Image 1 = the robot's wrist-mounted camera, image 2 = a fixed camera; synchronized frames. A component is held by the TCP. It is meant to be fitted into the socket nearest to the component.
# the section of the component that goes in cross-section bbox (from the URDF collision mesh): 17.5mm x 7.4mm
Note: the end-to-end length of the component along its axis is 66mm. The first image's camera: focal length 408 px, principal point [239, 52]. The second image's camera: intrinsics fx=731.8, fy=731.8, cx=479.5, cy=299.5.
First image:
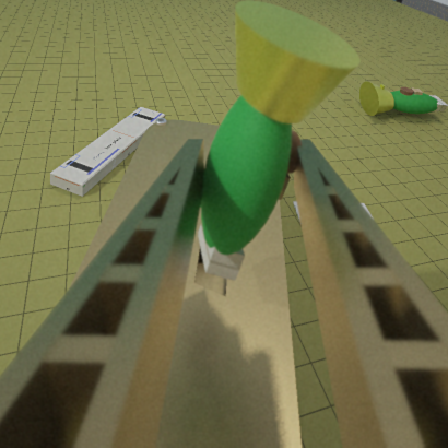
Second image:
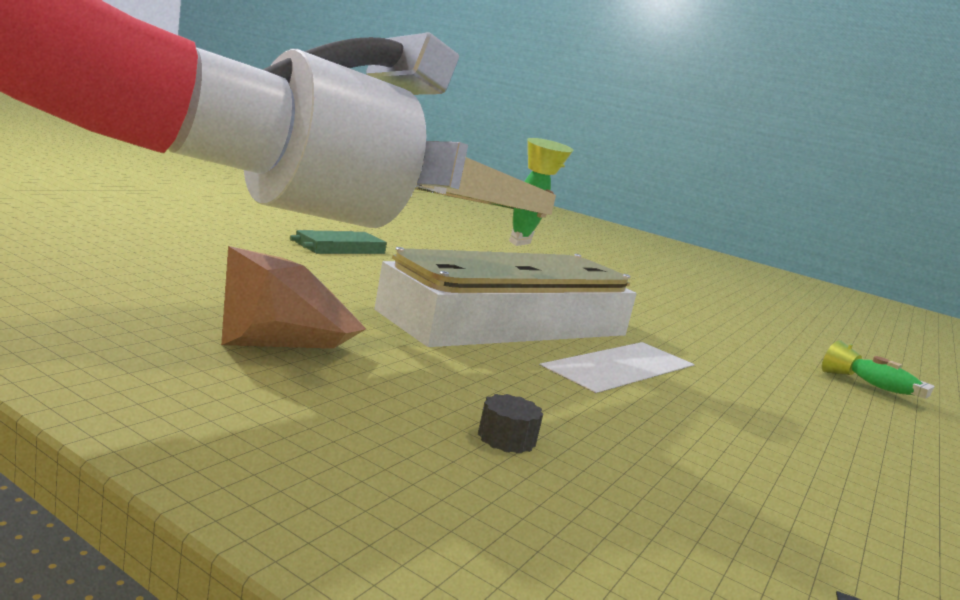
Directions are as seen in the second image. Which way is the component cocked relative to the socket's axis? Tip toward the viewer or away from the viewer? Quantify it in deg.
6° away

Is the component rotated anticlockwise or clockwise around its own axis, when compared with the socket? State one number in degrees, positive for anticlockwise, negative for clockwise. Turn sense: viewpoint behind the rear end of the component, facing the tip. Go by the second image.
17

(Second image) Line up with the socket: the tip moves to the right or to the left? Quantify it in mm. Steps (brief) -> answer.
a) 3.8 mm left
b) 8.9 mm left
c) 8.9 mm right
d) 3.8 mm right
Tip at [518, 242], socket at [526, 268]
Gap along the axis ≈ 16.9 mm
Pushed straight in, it lands at [513, 267]
Its miss has a component of 13.5 px to the left
Scale that way ≈ 1.52 px/mm
Offset = 13.5 / 1.52 = 8.9 mm
So: c

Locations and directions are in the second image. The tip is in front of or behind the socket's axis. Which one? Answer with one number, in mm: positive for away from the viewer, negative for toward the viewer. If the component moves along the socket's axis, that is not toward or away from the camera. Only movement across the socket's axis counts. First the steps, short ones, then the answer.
The second image: tip at [518, 242], socket at [526, 268]
The first image: tip at [214, 253], socket at [212, 265]
Let g be the gap along the axis, d the offset away from the second image's camera, and s the offset to the right in the second image
s ≈ -8.9 mm
In the second image it looks 14.9 mm out along the axis: 0.98 g + 0.21 d = 14.9
In the first image it looks 0.0 mm across the axis (right is positive): -0.76 d + 0.65 s = 0.0
Solving: g = 16.8 mm, d = -7.6 mm
So: -7.6

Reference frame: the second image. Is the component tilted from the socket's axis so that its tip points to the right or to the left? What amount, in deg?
6° left

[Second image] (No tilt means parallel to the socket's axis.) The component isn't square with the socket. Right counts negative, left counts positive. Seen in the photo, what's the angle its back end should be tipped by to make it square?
6°

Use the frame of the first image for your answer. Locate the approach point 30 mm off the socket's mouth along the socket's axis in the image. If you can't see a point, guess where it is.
[224, 186]

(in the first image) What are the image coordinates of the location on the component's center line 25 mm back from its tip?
[240, 179]

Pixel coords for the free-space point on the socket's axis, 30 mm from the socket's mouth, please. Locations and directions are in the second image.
[536, 224]

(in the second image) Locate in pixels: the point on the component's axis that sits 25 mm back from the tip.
[530, 206]

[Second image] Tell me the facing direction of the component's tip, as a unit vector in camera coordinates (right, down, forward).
[-0.28, 0.89, 0.37]

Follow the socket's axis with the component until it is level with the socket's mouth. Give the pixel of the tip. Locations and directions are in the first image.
[207, 298]

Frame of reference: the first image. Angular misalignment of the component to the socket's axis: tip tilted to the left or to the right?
left

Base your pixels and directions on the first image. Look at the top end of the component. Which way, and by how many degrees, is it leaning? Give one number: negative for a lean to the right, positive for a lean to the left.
-8°
